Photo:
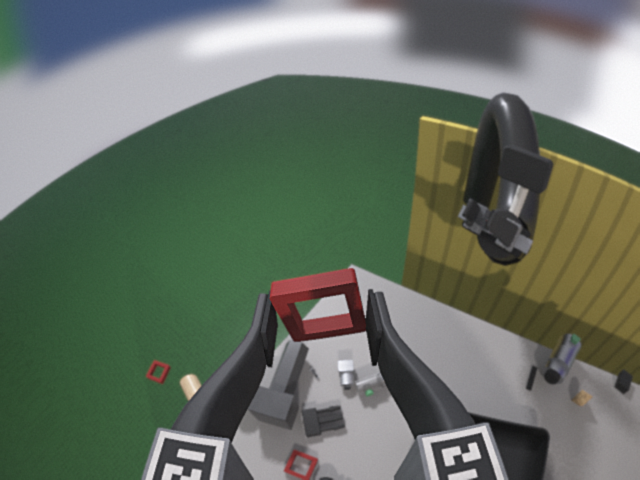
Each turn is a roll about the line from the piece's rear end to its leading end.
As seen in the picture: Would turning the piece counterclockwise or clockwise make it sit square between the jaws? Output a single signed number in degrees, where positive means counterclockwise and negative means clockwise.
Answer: -12
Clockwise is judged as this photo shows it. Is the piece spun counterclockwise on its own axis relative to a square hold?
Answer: yes
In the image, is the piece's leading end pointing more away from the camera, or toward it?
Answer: away
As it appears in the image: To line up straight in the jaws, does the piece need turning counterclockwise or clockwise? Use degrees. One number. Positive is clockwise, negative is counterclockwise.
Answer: +12
